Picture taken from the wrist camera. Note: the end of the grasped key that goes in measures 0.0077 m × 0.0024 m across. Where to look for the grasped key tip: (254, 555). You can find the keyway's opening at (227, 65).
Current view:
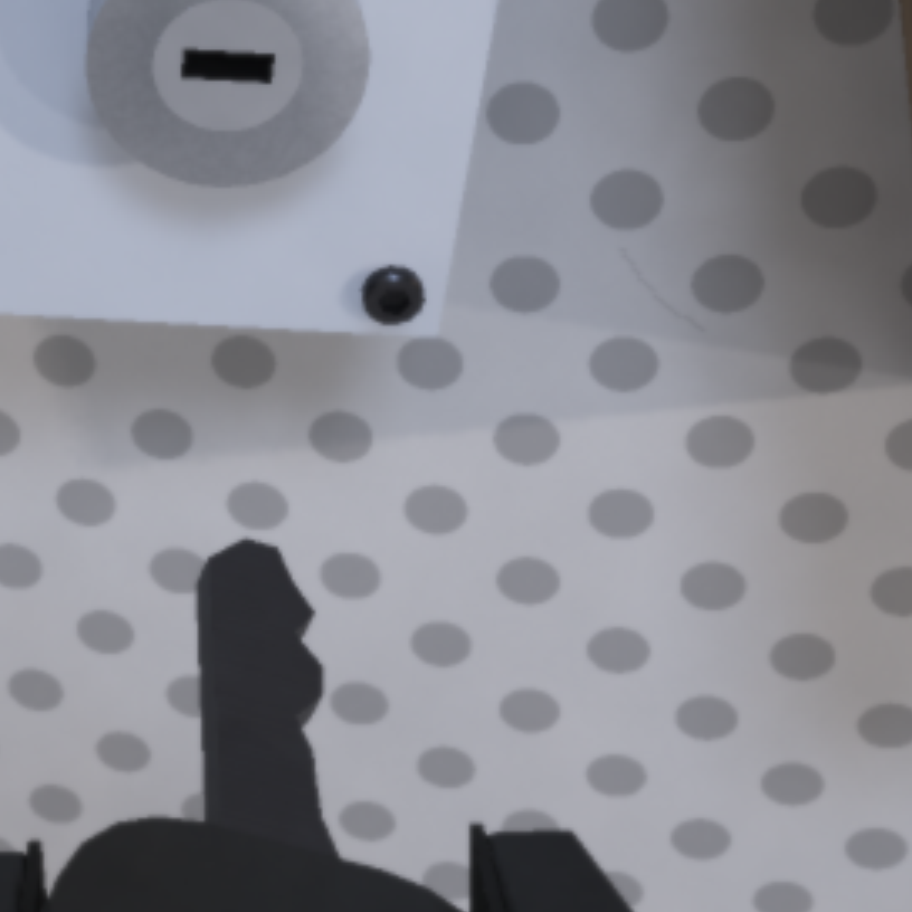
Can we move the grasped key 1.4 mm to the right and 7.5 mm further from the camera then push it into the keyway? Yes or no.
No. That move goes the wrong way. Swing the grasped key's tail end 2.5° further from the camera, pivoting on its tip. Turn it 15.7° anticlockwise, as seen from its tail end. Shift the grasped key 1.4 mm to the right and 7.5 mm nearer to the camera. Then push it straight in.
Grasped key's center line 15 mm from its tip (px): (269, 727)
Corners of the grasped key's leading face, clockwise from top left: (245, 537), (277, 547), (264, 573), (232, 564)
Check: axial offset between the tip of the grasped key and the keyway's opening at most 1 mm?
No
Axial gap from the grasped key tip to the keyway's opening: 55.2 mm
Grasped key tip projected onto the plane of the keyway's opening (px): (218, 138)
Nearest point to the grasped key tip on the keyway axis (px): (268, 465)
